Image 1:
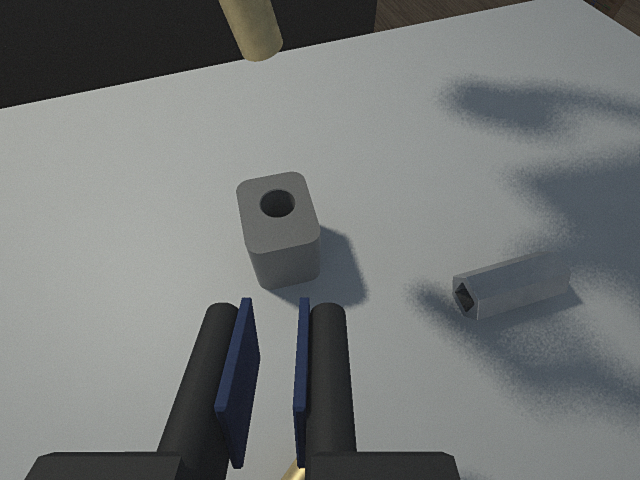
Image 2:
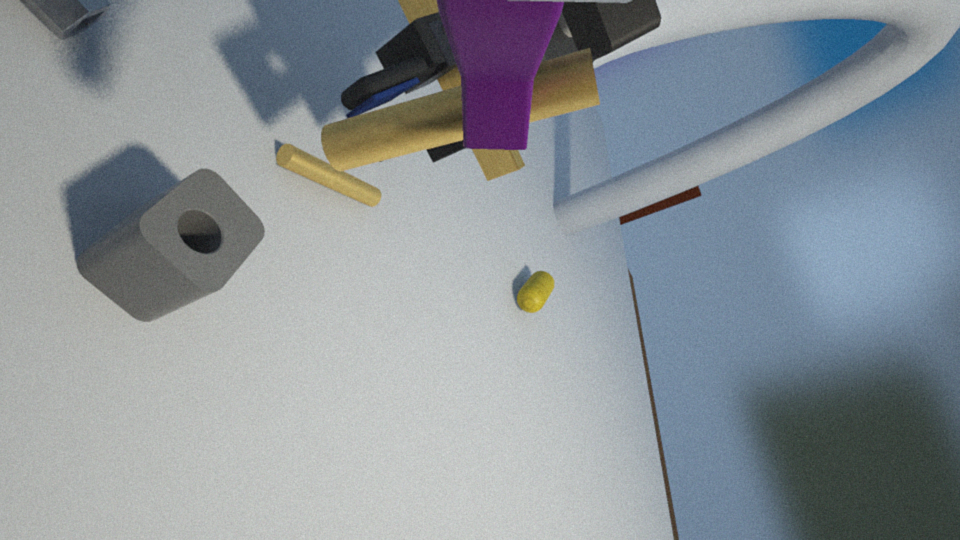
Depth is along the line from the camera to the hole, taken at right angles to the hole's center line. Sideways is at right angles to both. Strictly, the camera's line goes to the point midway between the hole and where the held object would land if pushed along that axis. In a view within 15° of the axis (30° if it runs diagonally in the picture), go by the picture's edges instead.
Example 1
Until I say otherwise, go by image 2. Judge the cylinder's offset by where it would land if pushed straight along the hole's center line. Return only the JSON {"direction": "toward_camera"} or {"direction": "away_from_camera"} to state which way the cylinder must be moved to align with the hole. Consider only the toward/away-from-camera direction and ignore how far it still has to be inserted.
{"direction": "away_from_camera"}

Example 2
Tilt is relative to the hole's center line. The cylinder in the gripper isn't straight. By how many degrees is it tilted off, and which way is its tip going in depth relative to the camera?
4°, tip toward the camera

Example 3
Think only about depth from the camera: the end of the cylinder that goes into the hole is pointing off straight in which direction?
Toward the camera

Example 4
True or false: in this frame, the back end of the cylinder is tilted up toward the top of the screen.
False

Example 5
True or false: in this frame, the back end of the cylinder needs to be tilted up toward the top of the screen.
True
